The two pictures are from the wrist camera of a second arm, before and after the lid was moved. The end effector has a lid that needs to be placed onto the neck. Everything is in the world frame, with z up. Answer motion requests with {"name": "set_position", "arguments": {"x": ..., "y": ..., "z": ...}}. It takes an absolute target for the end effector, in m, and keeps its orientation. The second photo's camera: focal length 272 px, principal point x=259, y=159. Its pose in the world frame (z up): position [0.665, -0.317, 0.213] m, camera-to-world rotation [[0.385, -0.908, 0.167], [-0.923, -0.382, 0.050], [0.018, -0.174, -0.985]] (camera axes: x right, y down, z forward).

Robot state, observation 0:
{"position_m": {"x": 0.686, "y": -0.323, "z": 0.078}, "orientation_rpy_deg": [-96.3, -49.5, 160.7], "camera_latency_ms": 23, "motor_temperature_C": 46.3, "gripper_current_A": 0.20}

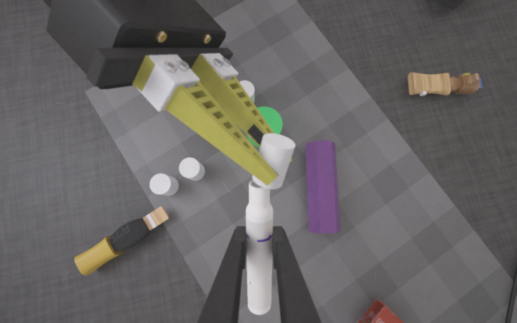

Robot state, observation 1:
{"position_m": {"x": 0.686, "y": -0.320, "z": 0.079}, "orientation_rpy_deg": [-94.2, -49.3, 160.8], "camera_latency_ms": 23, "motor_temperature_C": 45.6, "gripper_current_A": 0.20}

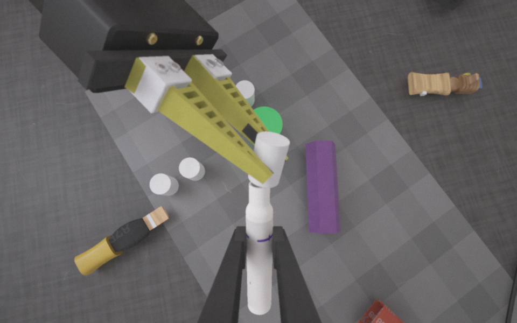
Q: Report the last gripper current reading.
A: 0.20 A
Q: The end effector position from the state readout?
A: {"x": 0.686, "y": -0.320, "z": 0.079}
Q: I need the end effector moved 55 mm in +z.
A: {"name": "set_position", "arguments": {"x": 0.686, "y": -0.320, "z": 0.134}}
